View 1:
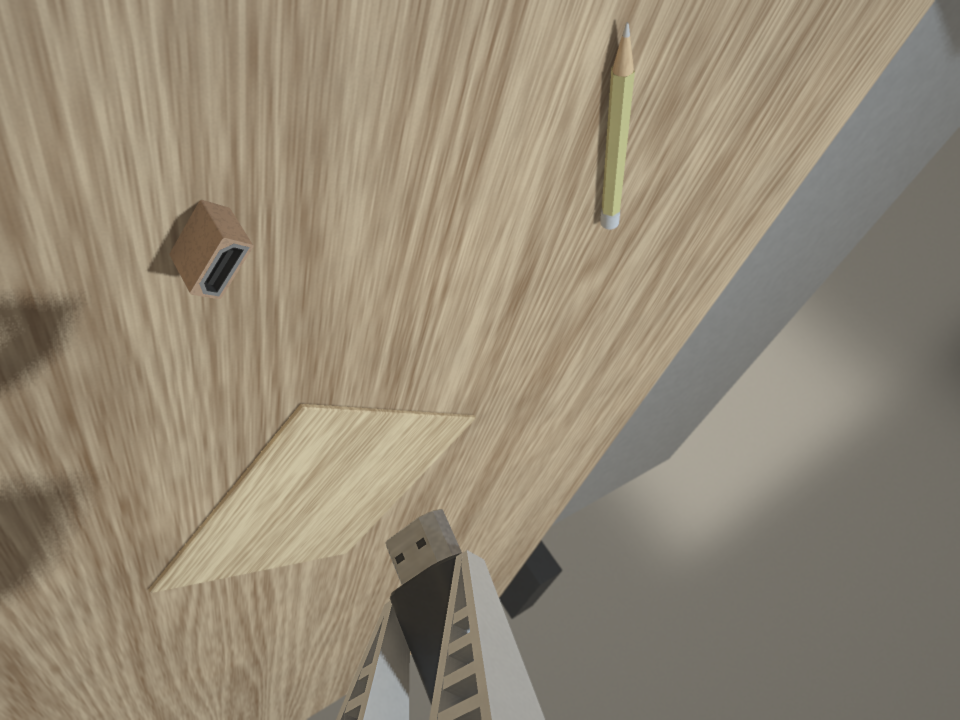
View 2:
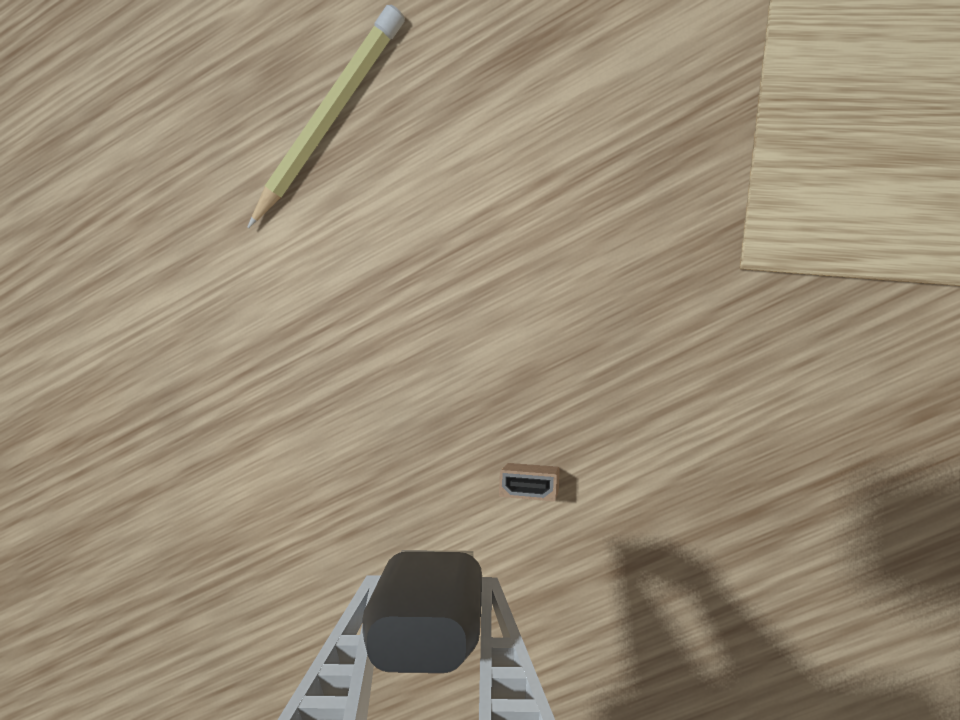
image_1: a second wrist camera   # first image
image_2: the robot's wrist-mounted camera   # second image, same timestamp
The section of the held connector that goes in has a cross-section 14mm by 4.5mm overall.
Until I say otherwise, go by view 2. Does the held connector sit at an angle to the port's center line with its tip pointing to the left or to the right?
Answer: Left

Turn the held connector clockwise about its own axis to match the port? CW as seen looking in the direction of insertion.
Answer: Yes

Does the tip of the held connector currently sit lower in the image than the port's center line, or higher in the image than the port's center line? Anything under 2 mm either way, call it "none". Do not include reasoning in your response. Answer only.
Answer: none

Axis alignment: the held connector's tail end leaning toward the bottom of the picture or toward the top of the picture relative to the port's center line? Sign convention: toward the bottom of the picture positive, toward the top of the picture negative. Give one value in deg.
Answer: 1.6

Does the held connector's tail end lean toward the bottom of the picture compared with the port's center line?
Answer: Yes
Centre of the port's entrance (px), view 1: (221, 269)
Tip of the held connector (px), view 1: (409, 527)
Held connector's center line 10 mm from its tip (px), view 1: (431, 578)
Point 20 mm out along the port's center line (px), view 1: (254, 325)
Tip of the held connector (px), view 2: (437, 561)
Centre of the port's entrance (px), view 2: (527, 485)
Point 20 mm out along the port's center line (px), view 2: (519, 498)
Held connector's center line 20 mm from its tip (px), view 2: (427, 602)
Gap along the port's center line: 82.7 mm
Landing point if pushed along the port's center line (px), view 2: (502, 482)
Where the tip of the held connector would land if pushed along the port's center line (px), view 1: (238, 244)
